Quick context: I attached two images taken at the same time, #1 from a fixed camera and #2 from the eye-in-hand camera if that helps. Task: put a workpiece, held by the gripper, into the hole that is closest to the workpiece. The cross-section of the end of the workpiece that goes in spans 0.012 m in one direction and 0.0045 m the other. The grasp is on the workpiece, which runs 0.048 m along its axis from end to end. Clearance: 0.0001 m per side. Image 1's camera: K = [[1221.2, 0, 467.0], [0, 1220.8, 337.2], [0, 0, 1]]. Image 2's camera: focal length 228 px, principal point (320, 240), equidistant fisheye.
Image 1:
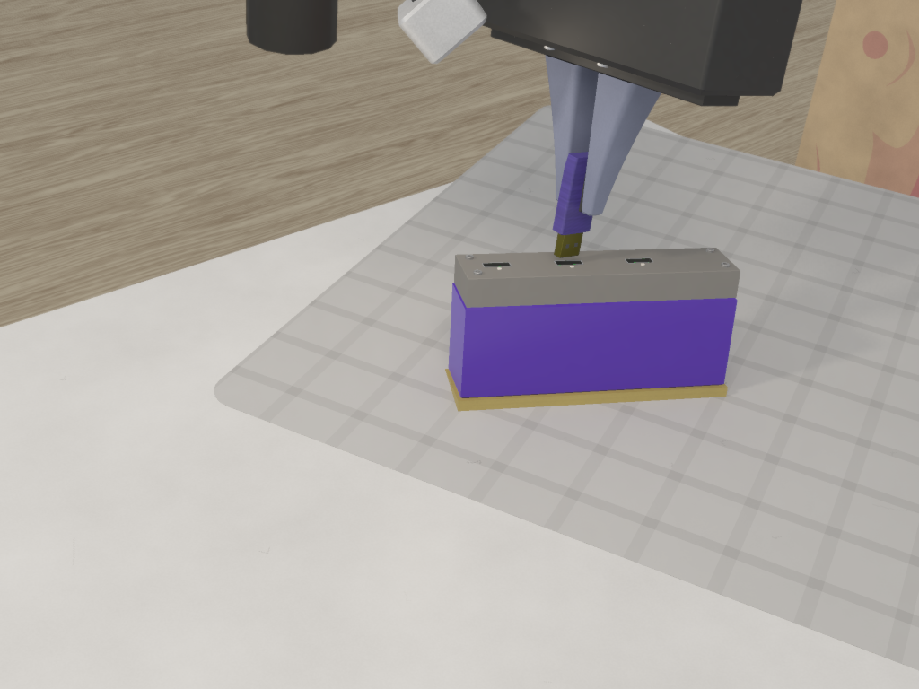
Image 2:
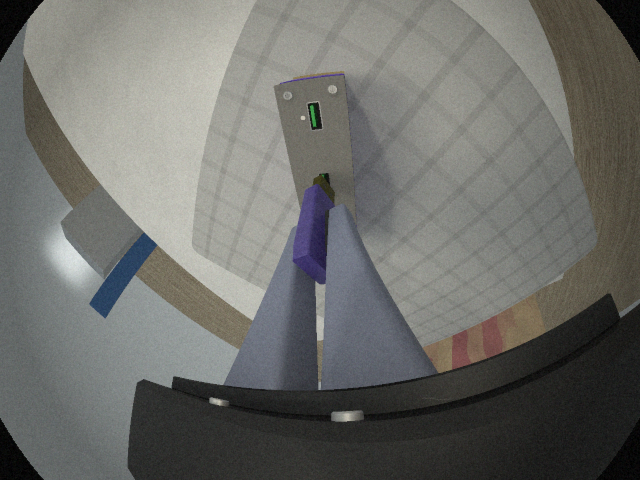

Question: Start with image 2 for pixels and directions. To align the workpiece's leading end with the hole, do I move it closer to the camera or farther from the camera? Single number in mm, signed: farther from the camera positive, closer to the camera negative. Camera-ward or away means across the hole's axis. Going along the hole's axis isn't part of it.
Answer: +2
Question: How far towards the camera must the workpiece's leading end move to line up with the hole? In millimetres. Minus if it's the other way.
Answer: -2
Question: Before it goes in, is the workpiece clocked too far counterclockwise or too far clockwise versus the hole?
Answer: counterclockwise
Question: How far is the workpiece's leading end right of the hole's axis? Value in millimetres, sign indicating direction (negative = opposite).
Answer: 0
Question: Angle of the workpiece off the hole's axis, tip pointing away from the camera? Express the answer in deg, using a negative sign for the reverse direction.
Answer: -6
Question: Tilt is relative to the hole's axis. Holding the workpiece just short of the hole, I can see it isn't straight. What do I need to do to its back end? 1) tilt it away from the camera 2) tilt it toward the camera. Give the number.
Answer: 2
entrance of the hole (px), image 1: (568, 262)
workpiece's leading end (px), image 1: (566, 255)
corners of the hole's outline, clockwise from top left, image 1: (554, 261), (580, 260), (583, 264), (557, 265)
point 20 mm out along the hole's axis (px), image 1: (572, 221)
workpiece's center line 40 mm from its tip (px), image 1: (582, 172)
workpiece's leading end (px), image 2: (324, 185)
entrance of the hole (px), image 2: (325, 184)
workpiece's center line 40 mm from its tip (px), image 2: (317, 251)
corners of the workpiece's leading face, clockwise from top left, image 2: (313, 178), (321, 174), (335, 192), (327, 196)
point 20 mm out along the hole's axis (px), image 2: (323, 207)
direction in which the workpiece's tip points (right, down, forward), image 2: [0.08, -0.74, 0.67]
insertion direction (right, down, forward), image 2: [0.07, -0.67, 0.74]
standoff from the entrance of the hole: 4 mm
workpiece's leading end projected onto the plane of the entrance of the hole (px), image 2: (324, 181)
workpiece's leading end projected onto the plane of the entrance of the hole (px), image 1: (565, 262)
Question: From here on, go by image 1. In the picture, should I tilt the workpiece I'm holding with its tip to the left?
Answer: No
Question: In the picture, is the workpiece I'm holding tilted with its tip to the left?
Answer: Yes
